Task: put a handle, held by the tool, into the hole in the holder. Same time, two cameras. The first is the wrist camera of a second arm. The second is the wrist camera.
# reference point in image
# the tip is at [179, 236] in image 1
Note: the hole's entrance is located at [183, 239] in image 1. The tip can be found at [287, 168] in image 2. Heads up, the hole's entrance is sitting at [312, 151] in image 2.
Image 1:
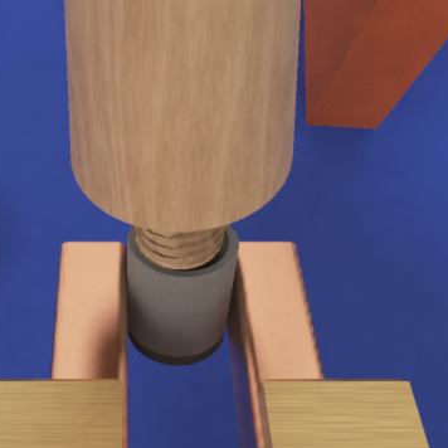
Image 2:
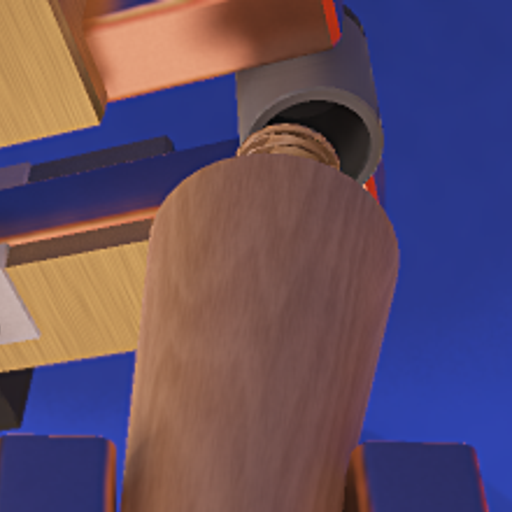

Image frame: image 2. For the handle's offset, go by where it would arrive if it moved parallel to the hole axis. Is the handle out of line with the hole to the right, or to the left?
left

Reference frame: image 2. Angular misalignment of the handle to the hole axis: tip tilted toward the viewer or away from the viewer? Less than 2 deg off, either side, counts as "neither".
Away
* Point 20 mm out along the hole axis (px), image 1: [191, 148]
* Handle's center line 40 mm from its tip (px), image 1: [180, 38]
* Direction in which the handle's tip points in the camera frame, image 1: [0.07, 0.57, 0.82]
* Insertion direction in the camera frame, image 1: [0.00, 0.69, 0.72]
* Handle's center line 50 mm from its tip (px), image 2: [245, 414]
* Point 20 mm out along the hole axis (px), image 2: [323, 240]
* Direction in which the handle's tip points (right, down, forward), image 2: [0.18, -0.78, 0.60]
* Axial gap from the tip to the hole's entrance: 3.8 mm
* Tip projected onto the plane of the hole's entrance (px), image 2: [285, 152]
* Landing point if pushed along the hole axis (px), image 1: [178, 252]

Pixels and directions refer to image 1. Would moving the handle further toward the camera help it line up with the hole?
No
